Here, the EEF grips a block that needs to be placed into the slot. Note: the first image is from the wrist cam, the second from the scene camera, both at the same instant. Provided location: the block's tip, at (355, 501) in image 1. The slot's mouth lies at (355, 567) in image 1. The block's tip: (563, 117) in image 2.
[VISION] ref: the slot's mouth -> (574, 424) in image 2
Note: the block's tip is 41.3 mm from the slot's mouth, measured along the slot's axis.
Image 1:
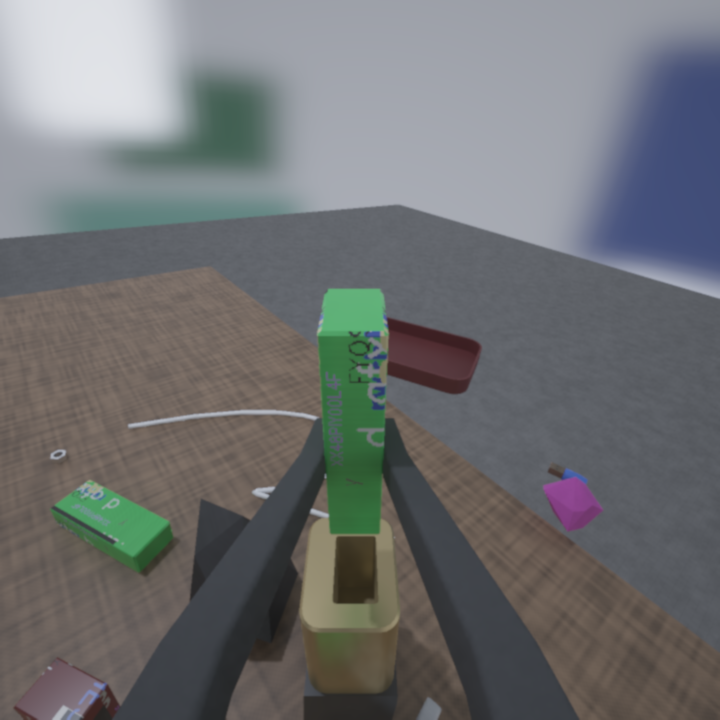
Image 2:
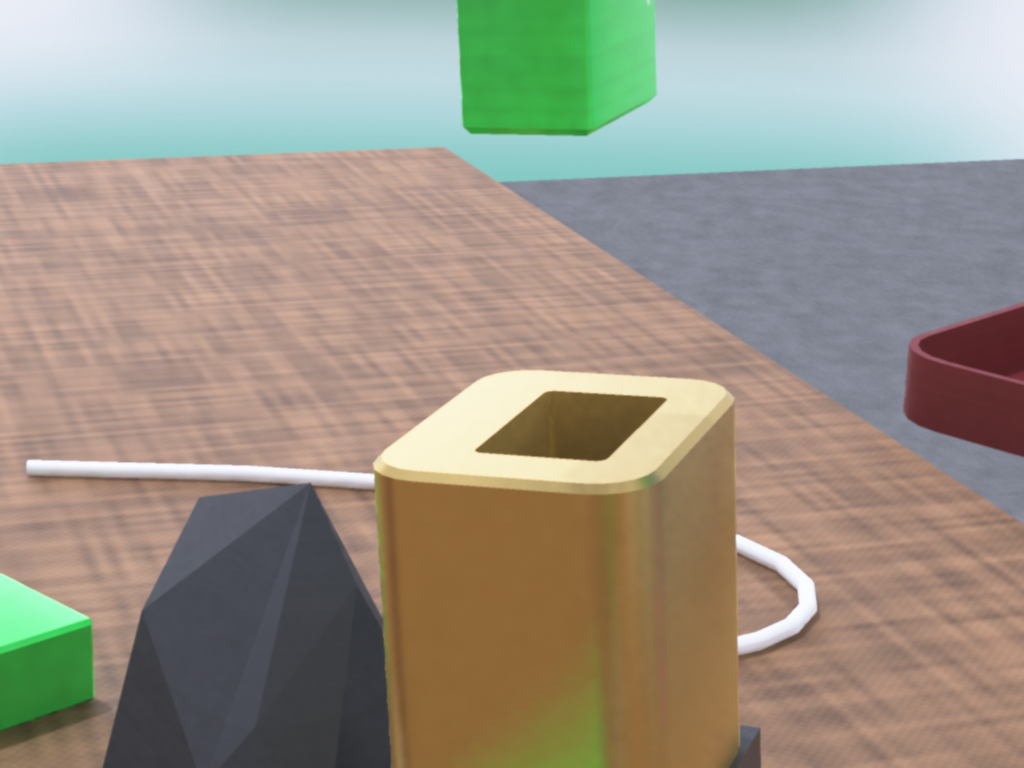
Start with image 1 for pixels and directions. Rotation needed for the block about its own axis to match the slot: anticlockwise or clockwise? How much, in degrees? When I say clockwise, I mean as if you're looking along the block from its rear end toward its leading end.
0 deg
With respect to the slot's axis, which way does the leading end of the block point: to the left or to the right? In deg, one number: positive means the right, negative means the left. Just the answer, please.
0
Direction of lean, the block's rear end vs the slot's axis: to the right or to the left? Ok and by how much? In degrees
0 deg
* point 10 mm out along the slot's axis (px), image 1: (355, 552)
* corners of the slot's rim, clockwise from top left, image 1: (335, 535), (376, 535), (378, 603), (332, 603)
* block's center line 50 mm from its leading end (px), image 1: (354, 390)
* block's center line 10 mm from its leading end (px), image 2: (560, 39)
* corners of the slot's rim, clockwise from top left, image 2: (471, 452), (546, 390), (669, 397), (604, 462)
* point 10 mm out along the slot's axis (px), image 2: (571, 351)
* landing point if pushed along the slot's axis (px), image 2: (573, 424)
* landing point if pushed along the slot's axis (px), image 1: (355, 567)
